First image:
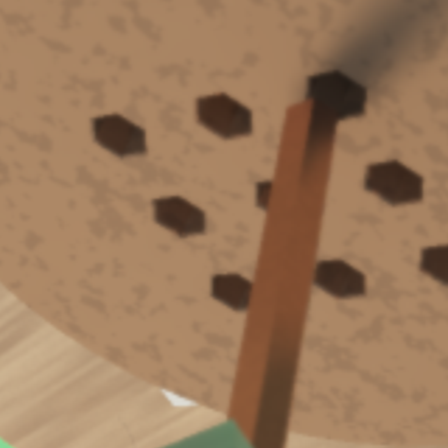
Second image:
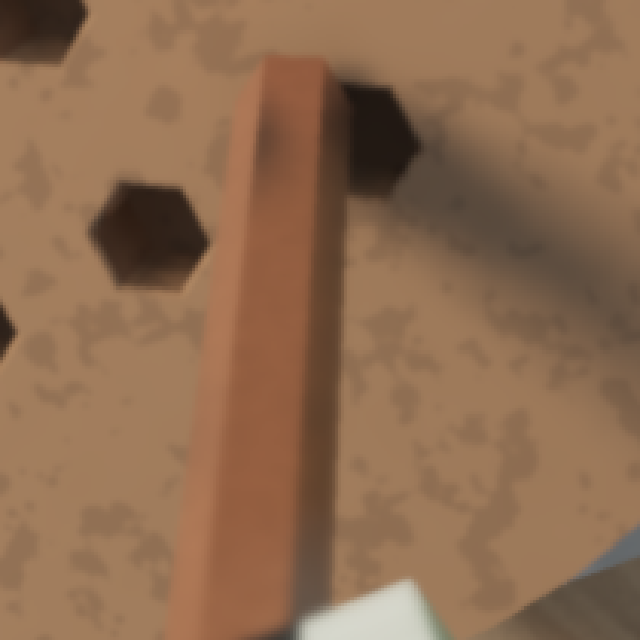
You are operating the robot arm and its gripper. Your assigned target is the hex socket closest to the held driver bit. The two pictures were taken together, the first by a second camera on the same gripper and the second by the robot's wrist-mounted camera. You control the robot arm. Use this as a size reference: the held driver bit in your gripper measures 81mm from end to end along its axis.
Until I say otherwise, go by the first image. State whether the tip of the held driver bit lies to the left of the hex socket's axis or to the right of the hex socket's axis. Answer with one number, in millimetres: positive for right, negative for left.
-1
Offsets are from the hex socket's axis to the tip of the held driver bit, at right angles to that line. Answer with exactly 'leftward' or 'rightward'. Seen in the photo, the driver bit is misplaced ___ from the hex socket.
leftward
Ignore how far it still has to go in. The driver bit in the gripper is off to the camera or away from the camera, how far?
Away from the camera, 3 mm.
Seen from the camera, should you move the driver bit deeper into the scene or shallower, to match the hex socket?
Shallower
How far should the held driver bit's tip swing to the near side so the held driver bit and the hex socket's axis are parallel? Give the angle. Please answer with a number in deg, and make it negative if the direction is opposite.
+13
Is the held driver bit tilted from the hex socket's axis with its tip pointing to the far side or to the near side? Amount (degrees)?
far side, 13°
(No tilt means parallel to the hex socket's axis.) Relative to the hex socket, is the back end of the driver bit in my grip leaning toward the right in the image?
Yes
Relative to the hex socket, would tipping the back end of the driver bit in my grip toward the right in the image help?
No
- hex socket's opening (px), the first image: [336, 95]
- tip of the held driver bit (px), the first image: [312, 119]
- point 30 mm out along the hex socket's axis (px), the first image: [207, 411]
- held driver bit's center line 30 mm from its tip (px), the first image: [263, 397]
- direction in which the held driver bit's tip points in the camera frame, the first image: [0.15, -0.66, 0.74]
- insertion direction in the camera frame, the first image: [0.32, -0.75, 0.58]
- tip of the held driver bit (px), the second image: [293, 99]
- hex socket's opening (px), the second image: [356, 143]
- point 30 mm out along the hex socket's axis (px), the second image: [158, 420]
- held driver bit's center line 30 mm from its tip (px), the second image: [254, 549]
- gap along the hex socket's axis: 1 mm
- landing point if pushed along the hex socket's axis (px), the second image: [297, 96]
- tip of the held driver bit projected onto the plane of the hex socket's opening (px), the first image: [314, 113]
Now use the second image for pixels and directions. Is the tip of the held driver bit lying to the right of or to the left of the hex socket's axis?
left
